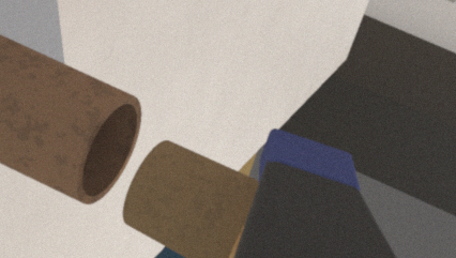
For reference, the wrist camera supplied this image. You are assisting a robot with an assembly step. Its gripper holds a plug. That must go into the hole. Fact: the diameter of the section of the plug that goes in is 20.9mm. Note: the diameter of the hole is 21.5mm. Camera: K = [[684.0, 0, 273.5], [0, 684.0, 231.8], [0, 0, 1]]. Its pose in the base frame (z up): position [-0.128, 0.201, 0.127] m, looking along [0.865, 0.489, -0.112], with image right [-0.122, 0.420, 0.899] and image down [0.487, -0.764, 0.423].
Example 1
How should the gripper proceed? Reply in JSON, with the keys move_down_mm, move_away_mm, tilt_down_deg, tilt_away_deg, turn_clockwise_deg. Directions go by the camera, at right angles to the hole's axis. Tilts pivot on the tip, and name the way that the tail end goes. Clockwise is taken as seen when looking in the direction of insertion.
{"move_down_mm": -2.8, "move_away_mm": 1.8, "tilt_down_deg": -1, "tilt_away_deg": 1, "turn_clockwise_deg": 0}
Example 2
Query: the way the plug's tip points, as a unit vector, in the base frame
[0.01, 0.03, -1.00]
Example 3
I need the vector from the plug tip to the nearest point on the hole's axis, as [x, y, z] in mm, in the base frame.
[0.2, 3.3, 0.0]
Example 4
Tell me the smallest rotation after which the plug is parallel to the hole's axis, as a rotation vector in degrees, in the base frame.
[-2, 1, 0]
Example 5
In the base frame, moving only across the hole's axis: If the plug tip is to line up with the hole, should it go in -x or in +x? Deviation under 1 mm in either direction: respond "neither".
neither
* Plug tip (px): [148, 183]
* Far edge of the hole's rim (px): [126, 158]
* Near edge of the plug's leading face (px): [133, 176]
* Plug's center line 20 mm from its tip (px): [232, 225]
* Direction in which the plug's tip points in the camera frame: [-0.89, -0.44, 0.13]
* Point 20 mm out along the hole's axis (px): [193, 189]
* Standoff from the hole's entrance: 11.2 mm
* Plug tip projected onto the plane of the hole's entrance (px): [102, 161]
